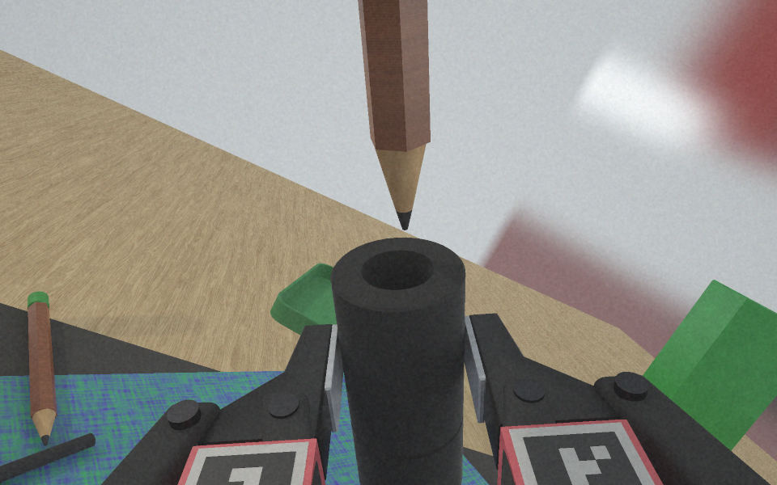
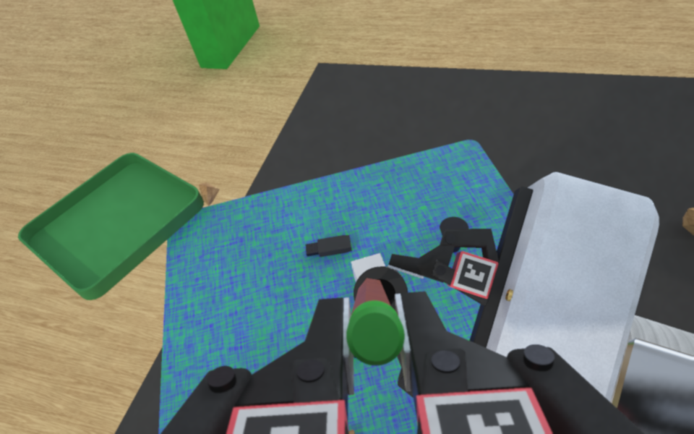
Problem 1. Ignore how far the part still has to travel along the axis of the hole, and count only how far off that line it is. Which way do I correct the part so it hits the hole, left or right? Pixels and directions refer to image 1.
left
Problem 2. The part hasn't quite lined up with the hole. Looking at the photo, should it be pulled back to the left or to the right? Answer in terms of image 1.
It should be pulled back to the left.
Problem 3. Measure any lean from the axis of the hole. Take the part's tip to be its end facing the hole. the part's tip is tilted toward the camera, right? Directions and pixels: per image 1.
no
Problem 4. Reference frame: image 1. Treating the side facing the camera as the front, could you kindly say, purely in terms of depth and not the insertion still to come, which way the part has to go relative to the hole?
Toward the front
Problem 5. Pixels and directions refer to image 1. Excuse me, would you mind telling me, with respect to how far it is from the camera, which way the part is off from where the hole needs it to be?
Too far from the camera
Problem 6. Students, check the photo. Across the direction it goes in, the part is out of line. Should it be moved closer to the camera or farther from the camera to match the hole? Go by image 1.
Closer
